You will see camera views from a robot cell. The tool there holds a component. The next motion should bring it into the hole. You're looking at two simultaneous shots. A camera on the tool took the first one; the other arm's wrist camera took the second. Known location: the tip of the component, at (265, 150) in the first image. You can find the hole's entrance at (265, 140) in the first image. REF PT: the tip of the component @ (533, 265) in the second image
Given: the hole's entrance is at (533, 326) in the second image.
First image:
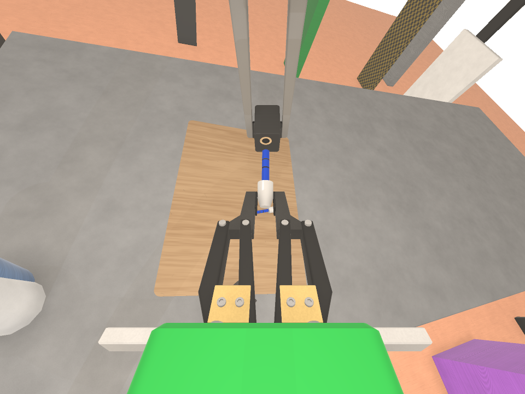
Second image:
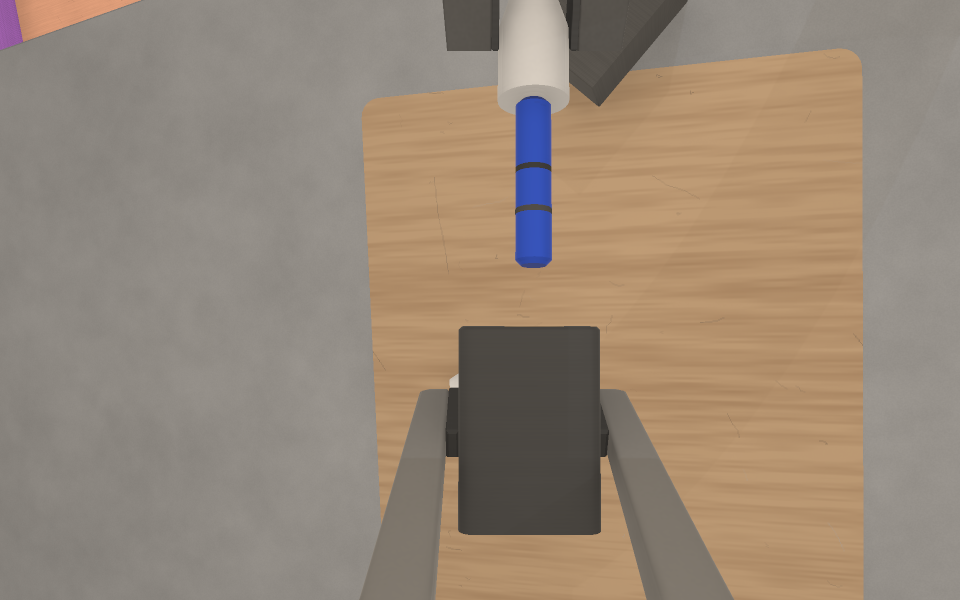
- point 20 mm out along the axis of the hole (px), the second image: (533, 210)
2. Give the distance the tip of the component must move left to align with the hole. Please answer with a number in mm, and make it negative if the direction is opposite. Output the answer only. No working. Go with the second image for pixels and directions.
0.0
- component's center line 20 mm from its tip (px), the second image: (533, 154)
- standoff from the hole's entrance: 10.4 mm
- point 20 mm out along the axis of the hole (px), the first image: (265, 159)
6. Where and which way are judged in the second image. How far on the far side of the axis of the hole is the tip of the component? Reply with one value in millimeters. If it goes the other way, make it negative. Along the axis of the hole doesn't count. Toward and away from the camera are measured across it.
-0.1
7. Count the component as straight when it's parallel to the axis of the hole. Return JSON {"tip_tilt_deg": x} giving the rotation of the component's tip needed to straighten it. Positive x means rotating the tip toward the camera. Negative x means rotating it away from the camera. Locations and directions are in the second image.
{"tip_tilt_deg": -6.5}
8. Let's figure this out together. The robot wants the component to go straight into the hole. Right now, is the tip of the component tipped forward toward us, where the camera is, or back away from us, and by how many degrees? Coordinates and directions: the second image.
Forward toward us, 6.5 degrees.
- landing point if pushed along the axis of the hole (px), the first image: (265, 140)
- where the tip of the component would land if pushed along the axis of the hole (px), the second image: (533, 326)
